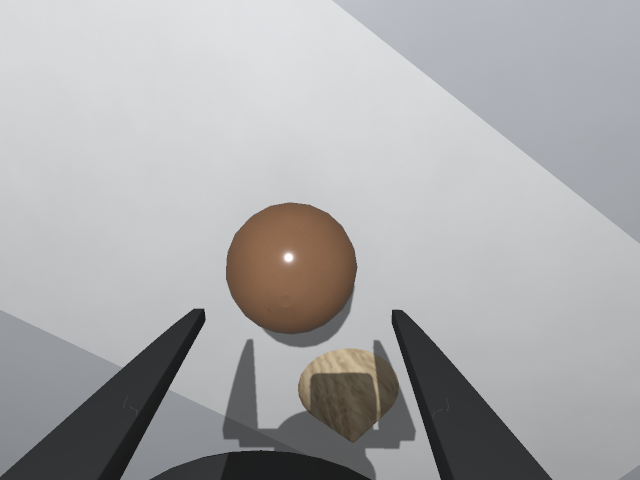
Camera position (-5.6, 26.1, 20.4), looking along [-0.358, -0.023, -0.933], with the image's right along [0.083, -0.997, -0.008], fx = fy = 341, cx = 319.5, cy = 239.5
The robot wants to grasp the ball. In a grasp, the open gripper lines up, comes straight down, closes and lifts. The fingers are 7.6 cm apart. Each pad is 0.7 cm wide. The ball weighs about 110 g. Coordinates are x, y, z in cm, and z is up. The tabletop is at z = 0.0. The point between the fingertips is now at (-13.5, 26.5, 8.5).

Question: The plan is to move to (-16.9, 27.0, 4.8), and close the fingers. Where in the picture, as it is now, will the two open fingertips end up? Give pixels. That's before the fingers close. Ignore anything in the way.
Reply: (219, 329) and (359, 330)

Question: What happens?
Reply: It slips out as the fingers close.
